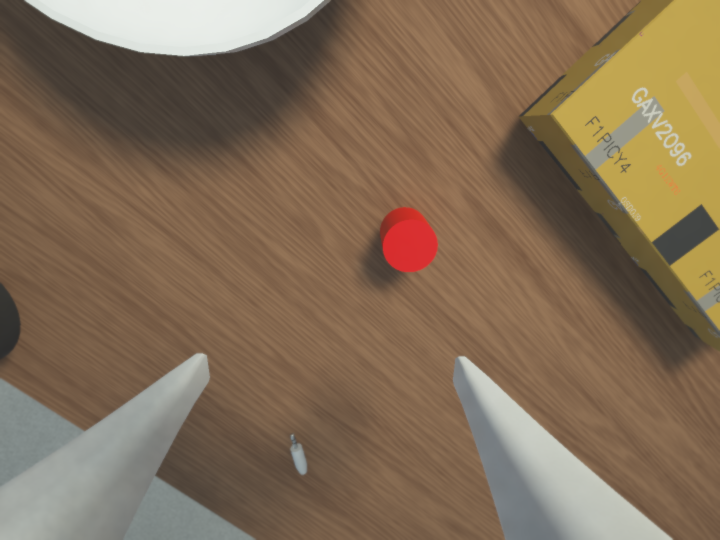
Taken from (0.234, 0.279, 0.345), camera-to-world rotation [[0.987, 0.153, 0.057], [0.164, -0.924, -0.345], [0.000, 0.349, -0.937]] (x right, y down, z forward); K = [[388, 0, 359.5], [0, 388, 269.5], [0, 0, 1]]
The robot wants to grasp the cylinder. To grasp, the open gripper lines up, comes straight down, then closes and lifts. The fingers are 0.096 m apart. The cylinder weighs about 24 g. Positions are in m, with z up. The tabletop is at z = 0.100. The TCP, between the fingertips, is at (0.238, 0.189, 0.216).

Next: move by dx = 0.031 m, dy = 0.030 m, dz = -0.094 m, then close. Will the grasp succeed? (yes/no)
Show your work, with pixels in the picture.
Open fingertips: (319, 239) and (480, 241)
Their height above the table: 0.022 m
Way in: clear.
The fingers overlap it by 0.013 m from their tips.
Width at the pads: 0.030 m
Once gripped, the pads press on it head-on.
Weight: about 24 g
Center of mass: (406, 238), 0.000 m horizontally from the middle of where it's gripped
The pads can hold that.
Answer: yes
